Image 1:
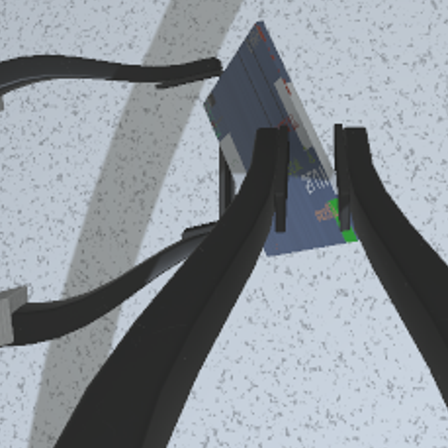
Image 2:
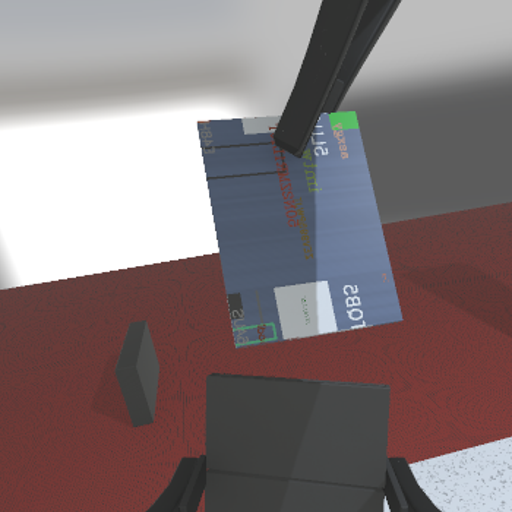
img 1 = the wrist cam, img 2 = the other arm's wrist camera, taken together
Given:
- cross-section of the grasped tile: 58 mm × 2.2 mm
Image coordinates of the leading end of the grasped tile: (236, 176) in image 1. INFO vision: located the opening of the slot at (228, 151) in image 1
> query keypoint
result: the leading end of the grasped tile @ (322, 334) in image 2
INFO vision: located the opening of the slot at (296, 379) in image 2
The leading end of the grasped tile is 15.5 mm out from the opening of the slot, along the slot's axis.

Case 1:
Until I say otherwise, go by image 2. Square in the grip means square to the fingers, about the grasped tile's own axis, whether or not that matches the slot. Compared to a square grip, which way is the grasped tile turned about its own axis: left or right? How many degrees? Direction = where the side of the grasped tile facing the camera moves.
Right, 26.9°

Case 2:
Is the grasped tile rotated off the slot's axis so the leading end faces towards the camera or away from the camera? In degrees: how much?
Towards, 13.1°

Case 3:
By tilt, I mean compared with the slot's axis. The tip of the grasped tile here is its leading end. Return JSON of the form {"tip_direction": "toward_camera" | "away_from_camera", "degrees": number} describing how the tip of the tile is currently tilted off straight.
{"tip_direction": "toward_camera", "degrees": 13.1}

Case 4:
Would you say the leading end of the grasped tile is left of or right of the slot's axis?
Right

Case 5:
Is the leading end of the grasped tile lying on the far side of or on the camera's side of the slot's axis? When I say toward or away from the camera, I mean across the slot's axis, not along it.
Far side

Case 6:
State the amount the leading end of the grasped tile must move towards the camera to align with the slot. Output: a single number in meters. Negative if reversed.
0.0013

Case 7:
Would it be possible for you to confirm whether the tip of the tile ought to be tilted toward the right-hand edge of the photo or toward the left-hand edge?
It ought to be tilted toward the left-hand edge.

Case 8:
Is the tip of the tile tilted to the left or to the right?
The tip is tilted to the right.

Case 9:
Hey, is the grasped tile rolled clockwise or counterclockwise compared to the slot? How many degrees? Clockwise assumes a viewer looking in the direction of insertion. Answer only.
Counterclockwise, 21.8°

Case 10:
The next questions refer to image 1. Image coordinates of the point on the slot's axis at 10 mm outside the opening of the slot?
(228, 153)

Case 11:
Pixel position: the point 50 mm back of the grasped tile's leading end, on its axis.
(274, 148)

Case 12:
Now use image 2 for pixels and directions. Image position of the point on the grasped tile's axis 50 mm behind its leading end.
(294, 195)

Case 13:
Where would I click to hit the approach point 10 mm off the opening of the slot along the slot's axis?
(297, 350)

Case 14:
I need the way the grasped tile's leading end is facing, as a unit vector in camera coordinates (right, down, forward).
[0.19, 0.97, -0.13]

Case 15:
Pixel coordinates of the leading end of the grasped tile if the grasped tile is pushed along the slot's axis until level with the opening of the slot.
(320, 380)

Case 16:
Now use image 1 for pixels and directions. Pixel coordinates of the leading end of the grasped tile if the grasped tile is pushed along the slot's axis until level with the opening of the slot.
(234, 171)

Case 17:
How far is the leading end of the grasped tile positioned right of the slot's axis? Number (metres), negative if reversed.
0.0028

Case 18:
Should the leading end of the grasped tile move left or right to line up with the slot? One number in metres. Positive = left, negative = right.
0.0028
